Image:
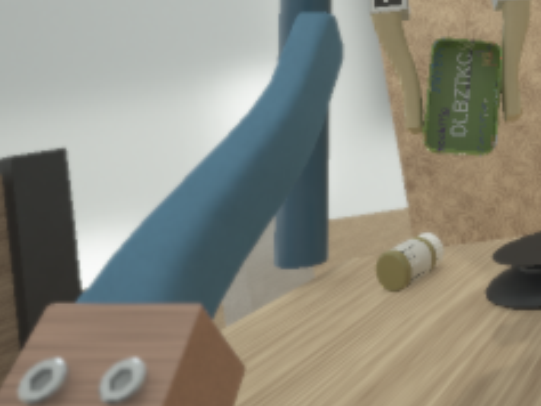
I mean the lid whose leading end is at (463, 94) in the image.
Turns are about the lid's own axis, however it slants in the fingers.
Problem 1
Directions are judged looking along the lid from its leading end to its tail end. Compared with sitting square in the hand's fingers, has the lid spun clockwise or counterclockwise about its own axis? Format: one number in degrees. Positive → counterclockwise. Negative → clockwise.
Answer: -11
